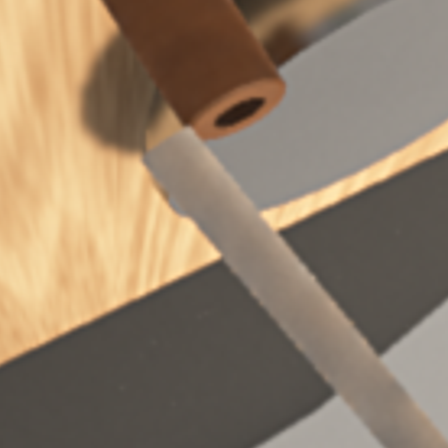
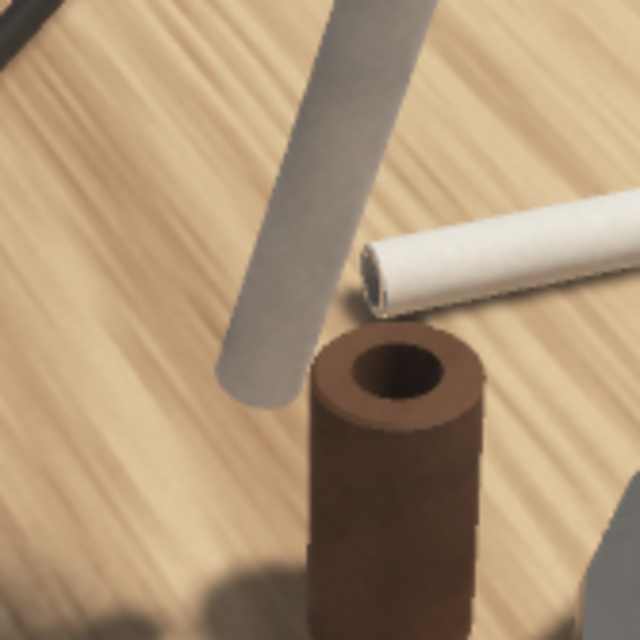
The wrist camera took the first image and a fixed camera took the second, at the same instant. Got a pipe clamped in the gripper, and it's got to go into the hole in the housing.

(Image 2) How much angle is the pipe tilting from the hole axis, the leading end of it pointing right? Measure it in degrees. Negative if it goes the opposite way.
-14
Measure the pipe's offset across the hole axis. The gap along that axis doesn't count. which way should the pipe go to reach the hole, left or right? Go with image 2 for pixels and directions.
right
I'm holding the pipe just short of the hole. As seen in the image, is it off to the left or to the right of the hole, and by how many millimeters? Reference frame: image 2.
To the left, 9.5 mm
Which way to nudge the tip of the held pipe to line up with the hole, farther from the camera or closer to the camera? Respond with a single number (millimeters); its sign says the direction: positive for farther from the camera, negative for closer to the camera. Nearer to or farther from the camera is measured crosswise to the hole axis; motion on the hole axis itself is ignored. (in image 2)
2.0
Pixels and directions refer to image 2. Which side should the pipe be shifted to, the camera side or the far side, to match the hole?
The far side, 2.0 mm.
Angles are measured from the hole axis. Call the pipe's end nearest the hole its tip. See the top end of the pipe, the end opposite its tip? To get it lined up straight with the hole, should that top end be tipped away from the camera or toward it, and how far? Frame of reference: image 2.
Away from the camera, 6 degrees.
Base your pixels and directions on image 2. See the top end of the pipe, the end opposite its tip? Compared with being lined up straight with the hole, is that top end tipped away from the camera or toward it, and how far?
Toward the camera, 6 degrees.
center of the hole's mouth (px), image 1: [239, 112]
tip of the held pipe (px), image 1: [164, 143]
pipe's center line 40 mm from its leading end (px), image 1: [398, 423]
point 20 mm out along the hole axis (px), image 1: [335, 260]
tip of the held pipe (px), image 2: [258, 377]
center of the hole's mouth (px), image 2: [397, 371]
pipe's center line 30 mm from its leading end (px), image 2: [373, 36]
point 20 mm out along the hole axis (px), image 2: [405, 125]
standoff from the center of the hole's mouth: 1.0 mm
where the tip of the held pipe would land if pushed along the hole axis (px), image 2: [258, 388]
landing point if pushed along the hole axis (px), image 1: [159, 135]
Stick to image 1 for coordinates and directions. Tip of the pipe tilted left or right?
Left
